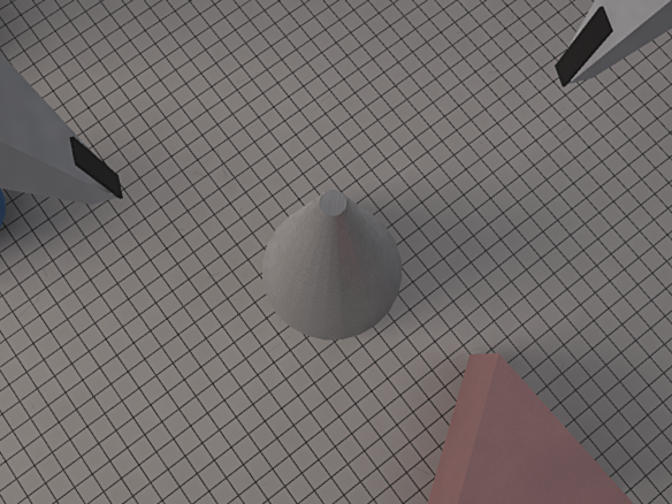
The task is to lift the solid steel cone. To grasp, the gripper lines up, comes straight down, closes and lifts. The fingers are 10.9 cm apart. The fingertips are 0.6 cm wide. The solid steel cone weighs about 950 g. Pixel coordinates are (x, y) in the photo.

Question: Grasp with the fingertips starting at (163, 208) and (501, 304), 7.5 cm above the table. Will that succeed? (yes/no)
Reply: no
